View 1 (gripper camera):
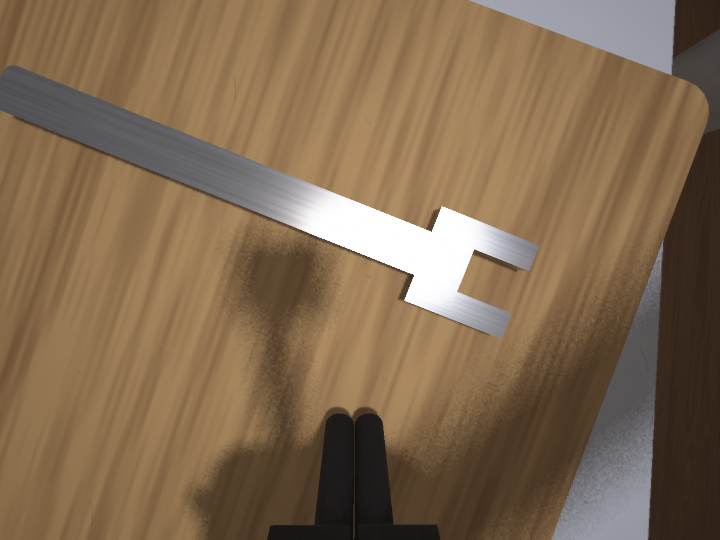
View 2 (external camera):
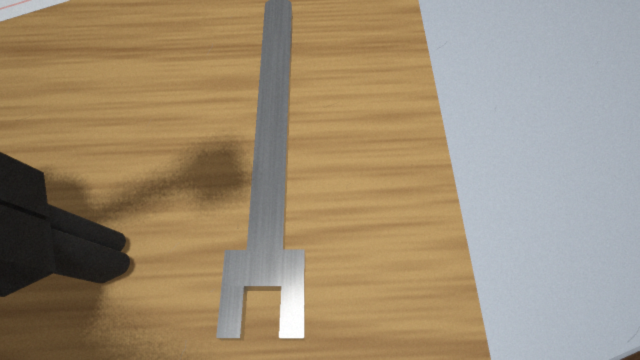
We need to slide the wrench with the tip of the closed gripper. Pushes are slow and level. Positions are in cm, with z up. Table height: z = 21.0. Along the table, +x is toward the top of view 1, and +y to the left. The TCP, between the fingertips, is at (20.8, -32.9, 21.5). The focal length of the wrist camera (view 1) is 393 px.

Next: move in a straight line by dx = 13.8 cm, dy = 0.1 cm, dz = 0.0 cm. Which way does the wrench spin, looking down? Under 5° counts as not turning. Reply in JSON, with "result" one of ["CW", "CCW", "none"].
{"result": "CCW"}

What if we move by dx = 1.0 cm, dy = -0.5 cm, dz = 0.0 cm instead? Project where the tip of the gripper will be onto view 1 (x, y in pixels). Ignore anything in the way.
(366, 407)

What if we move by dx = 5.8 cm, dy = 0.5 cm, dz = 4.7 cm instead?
(337, 302)
